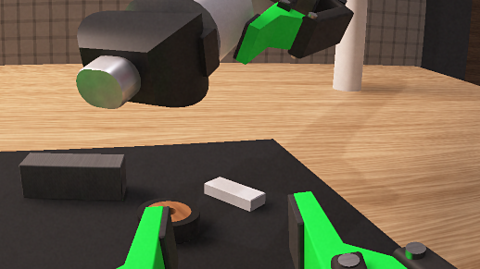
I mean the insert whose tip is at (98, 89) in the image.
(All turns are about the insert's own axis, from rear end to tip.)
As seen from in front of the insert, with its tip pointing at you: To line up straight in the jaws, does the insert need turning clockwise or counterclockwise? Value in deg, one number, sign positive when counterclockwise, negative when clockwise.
-23.0
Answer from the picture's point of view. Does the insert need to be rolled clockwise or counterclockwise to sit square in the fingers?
clockwise
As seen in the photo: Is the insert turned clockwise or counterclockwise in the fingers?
counterclockwise
